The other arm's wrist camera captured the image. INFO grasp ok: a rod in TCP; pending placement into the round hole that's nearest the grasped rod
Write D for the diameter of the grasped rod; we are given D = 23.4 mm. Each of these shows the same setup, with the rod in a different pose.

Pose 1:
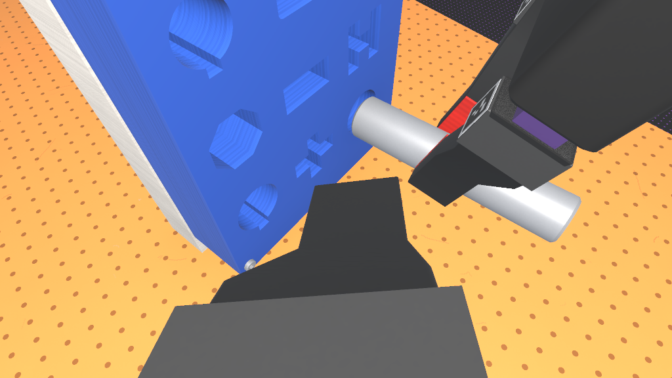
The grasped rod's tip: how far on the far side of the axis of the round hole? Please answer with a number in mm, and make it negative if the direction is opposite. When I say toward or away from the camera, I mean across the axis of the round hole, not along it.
3.0
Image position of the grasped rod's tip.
(362, 115)
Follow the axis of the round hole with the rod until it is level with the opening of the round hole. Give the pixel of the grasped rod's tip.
(362, 115)
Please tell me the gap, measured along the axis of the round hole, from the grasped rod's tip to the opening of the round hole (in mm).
0.2 mm

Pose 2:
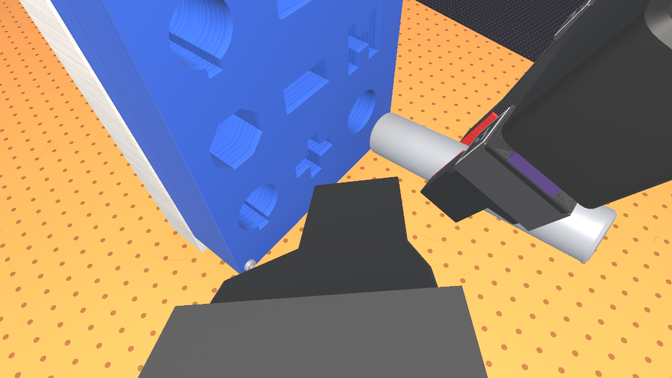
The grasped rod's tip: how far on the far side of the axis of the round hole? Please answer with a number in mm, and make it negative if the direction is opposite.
5.8
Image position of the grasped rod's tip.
(382, 132)
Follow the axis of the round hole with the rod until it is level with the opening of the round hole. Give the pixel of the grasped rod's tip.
(362, 121)
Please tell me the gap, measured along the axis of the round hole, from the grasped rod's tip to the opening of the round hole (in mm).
13.6 mm

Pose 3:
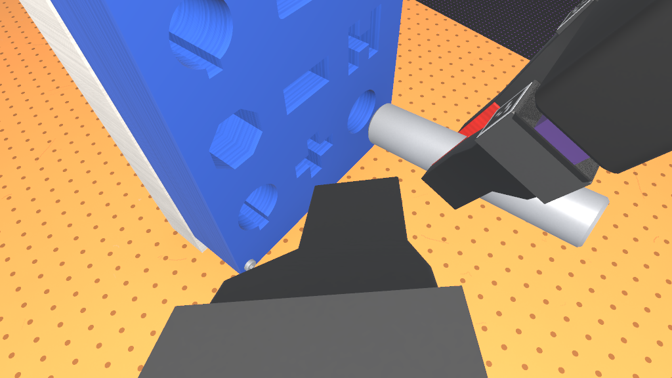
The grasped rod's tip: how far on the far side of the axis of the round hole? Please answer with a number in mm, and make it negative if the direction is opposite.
7.5
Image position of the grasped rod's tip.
(380, 122)
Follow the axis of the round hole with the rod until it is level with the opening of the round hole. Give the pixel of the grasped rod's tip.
(366, 115)
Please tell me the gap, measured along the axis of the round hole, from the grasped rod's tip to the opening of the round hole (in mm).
9.2 mm

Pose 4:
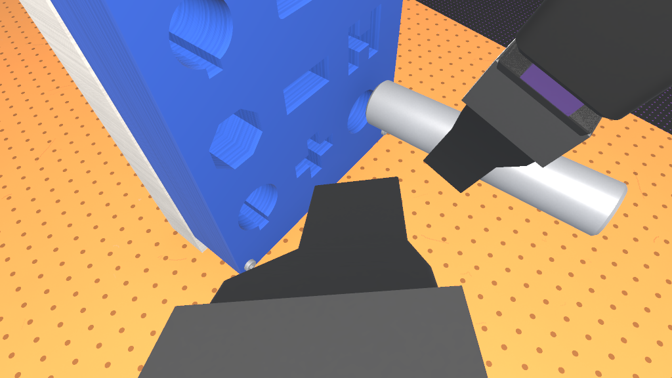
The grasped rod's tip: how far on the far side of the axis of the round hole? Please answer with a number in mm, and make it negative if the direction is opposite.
-8.9
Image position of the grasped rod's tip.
(377, 101)
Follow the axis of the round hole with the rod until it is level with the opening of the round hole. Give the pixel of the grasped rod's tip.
(362, 94)
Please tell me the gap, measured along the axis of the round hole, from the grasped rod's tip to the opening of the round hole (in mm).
9.6 mm

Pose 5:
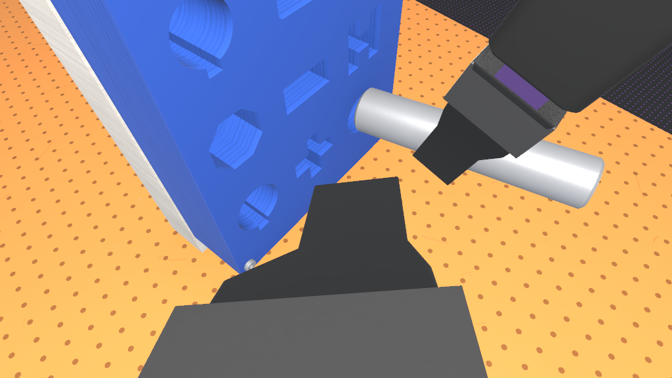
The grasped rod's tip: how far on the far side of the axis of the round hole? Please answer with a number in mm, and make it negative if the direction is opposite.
-3.4
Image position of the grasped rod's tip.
(363, 108)
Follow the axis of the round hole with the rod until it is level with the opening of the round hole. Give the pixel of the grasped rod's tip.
(361, 107)
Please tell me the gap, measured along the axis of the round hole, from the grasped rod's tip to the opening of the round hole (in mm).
1.7 mm

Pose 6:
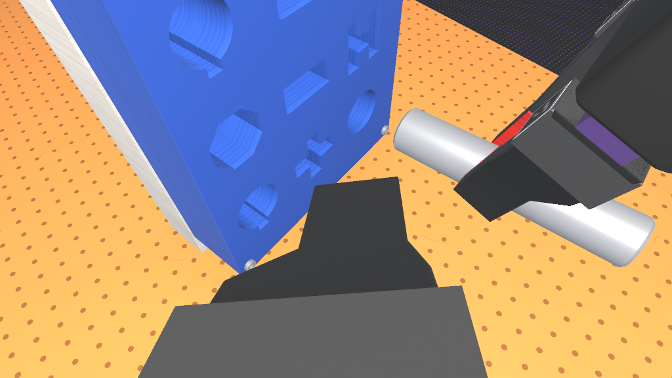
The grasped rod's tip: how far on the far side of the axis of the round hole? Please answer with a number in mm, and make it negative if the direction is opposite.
1.4
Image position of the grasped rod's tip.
(404, 128)
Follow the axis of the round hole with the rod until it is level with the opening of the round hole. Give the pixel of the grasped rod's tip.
(365, 108)
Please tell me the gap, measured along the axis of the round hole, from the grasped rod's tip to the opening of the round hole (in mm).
25.1 mm

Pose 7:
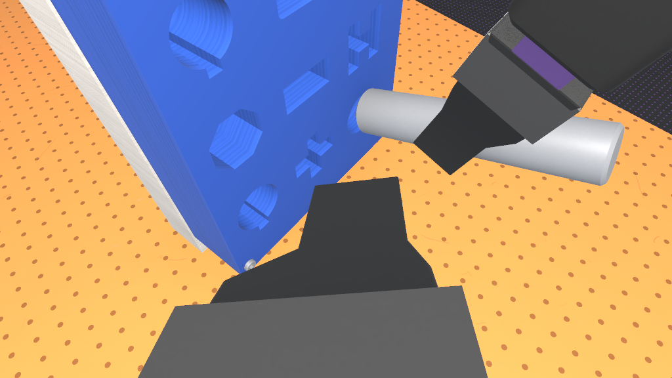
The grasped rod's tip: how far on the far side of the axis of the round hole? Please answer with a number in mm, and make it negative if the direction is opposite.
-2.6
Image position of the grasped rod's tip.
(367, 110)
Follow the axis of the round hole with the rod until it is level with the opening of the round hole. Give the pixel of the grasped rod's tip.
(361, 107)
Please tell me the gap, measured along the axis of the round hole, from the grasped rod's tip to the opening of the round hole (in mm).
4.0 mm

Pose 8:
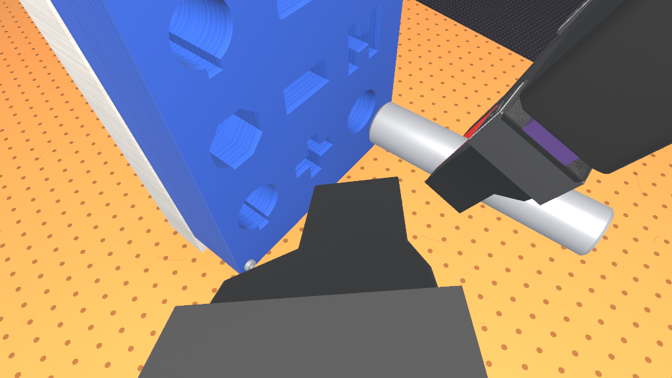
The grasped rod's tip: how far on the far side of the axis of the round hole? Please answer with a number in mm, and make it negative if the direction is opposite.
0.0
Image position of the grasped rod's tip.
(380, 121)
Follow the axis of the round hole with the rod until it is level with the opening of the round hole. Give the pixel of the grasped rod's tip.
(361, 112)
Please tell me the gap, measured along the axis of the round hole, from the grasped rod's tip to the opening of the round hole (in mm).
12.0 mm
